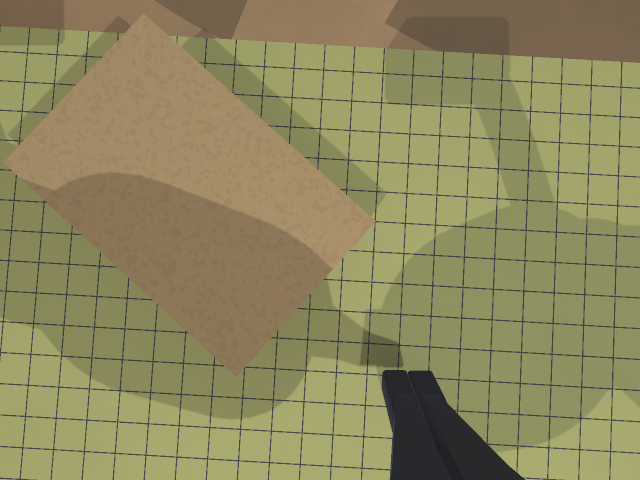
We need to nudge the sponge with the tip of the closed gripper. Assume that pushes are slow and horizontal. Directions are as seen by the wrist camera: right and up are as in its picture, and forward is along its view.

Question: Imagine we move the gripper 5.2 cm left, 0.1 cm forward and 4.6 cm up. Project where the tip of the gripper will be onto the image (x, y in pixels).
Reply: (277, 264)

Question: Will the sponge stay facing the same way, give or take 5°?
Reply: Yes.

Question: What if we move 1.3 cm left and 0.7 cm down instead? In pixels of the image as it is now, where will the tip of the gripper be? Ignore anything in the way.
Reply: (374, 398)

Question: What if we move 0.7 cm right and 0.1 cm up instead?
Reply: (424, 376)

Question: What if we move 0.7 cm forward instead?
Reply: (402, 372)

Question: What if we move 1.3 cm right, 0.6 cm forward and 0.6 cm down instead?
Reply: (433, 387)

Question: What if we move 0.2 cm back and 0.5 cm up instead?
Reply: (407, 369)
